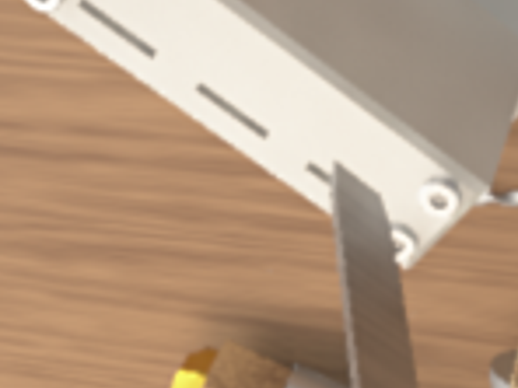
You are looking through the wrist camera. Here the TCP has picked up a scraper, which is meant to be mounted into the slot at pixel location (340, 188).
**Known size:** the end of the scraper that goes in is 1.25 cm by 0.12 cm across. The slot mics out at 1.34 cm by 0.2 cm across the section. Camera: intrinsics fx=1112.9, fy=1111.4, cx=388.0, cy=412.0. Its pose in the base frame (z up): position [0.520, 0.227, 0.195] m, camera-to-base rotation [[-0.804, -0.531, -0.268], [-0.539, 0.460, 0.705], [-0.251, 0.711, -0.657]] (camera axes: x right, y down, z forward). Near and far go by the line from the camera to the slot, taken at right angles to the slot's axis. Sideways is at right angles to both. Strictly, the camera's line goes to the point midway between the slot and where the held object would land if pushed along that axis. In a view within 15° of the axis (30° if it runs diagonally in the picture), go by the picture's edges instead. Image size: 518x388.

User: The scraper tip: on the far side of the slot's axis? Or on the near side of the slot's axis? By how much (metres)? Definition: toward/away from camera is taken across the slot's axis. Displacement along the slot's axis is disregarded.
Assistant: near side, 0.0121 m
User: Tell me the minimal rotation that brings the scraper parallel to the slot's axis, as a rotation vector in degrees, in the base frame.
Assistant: [-7, 21, 0]
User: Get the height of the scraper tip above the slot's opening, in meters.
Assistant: 0.0108 m
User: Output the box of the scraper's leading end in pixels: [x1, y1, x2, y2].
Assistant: [332, 159, 381, 196]
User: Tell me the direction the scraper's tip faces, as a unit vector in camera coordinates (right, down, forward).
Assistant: [-0.11, -0.79, 0.60]
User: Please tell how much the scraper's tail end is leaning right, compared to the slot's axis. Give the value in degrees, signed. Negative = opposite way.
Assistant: 21
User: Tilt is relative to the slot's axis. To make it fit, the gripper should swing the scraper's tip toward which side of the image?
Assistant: Right
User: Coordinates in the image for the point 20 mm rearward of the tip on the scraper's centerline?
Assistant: (370, 273)
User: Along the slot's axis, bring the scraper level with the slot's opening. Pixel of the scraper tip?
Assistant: (375, 138)
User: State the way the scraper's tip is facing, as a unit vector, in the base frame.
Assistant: [0.35, 0.12, -0.93]
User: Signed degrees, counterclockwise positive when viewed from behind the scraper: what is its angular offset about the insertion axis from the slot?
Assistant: -15
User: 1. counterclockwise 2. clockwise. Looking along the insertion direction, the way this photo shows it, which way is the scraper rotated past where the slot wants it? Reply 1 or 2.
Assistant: 2
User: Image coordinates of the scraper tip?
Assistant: (357, 178)
